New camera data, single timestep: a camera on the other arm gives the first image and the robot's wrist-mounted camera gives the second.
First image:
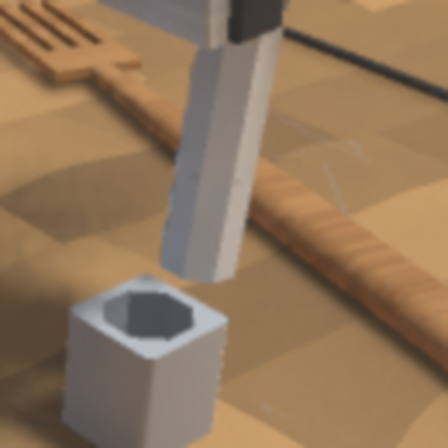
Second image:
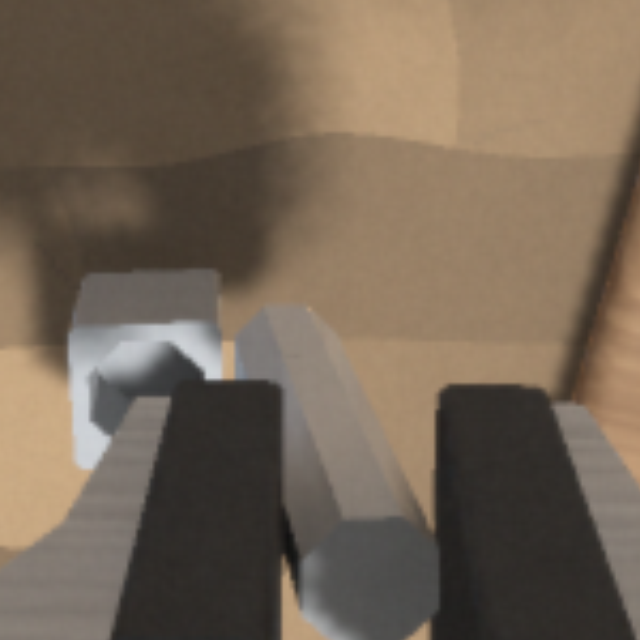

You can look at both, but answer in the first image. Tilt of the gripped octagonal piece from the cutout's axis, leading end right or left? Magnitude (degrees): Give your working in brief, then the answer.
Leading end at x=196, y=264
20 mm back along its center line: x=223, y=116
If it were straight, that would be at x=214, y=119
The difference has a component of 8.9 px right
At about 8.49 px/mm, that's 8.9 / 8.49 = 1.0 mm
Its rear end leans asin(1.0 / 20) = 3° that way, so its leading end points left
Answer: left, 3 degrees
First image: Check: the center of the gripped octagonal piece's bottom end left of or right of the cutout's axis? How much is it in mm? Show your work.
Leading end at x=196, y=264, cutout at x=148, y=314
Gap along the axis ≈ 0.5 mm
Pushed straight in, it lands at x=196, y=268
Its miss has a component of 41.6 px right
Scale that way ≈ 8.22 px/mm
Offset = 41.6 / 8.22 = 5.1 mm
Answer: right, 5.1 mm
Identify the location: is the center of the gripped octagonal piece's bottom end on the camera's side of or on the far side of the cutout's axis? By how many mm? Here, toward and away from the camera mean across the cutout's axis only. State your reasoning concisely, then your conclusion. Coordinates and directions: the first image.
The first image: leading end at x=196, y=264, cutout at x=148, y=314
The second image: leading end at x=284, y=353, cutout at x=147, y=396
Let g be the gap along the axis, d the offset away from the first image's camera, and s the offset to the right in the first image
s ≈ 5.1 mm
In the first image it looks 6.9 mm out along the axis: 0.85 g + 0.53 d - 0.01 s = 6.9
In the second image it looks -5.0 mm out along the axis: 0.37 g - 0.68 d + 0.63 s = -5.0
Solving: g = 0.5 mm, d = 12.3 mm
Answer: far side, 12.3 mm
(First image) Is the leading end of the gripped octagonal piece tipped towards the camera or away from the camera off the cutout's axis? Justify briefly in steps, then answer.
Leading end at x=196, y=264
20 mm back along its center line: x=223, y=116
If it were straight, that would be at x=214, y=119
The difference has a component of 4.5 px away from the camera
At about 3.41 px/mm, that's 4.5 / 3.41 = 1.3 mm
Its rear end leans asin(1.3 / 20) = 4° that way, so its leading end points towards the camera
Answer: towards
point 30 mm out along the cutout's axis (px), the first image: x=174, y=80
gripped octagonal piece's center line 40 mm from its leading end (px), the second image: x=361, y=555
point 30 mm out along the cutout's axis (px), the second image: x=131, y=548
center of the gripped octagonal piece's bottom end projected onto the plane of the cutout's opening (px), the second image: x=284, y=351
